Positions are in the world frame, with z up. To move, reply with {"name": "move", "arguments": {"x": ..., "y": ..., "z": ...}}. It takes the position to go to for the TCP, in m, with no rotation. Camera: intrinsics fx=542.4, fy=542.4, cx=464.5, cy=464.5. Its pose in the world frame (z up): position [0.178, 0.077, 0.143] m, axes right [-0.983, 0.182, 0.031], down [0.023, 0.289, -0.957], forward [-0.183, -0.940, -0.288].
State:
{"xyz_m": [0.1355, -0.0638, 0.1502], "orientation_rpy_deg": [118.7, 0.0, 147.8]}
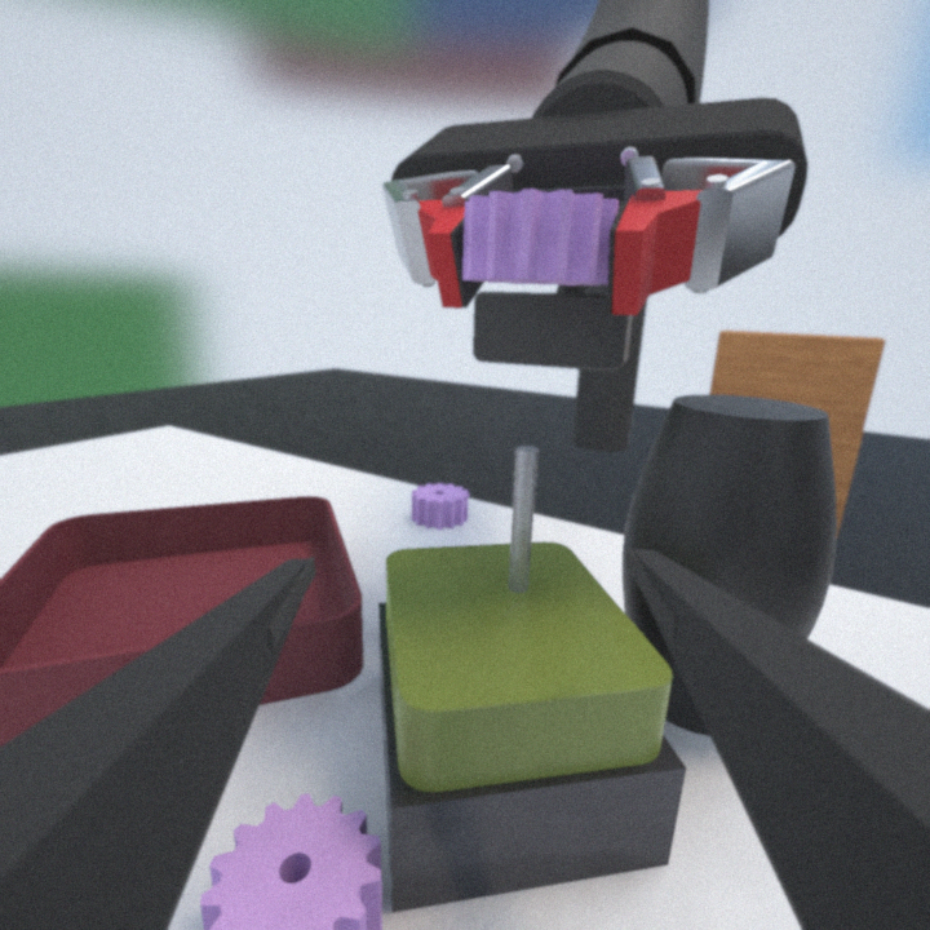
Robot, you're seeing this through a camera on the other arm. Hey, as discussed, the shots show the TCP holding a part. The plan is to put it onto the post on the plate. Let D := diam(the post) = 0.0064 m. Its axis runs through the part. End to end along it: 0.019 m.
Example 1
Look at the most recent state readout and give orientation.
[118.7, 0.0, 147.8]
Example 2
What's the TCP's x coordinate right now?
0.1355
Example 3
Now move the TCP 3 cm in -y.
{"name": "move", "arguments": {"x": 0.1355, "y": -0.0938, "z": 0.1502}}
